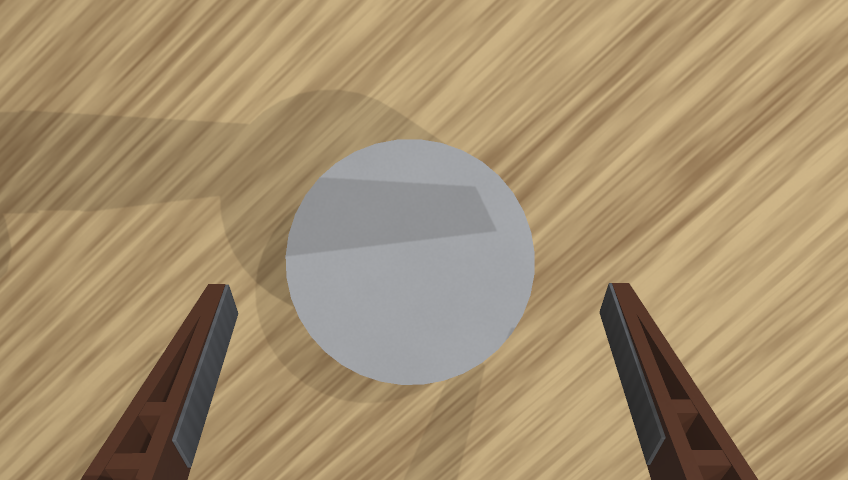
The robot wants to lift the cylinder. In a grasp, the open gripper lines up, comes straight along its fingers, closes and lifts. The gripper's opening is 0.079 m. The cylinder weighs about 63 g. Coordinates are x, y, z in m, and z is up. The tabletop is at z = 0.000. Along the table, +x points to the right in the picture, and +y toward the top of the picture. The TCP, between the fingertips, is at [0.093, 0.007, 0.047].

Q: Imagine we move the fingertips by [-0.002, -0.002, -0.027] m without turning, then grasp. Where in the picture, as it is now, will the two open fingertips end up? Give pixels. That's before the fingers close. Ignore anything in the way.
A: [261, 283] and [563, 282]

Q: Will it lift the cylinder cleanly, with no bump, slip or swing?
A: Yes.

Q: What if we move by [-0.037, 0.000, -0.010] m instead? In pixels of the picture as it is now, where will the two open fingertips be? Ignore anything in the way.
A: [87, 291] and [429, 290]

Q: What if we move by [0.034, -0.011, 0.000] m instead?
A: [391, 350] and [755, 349]
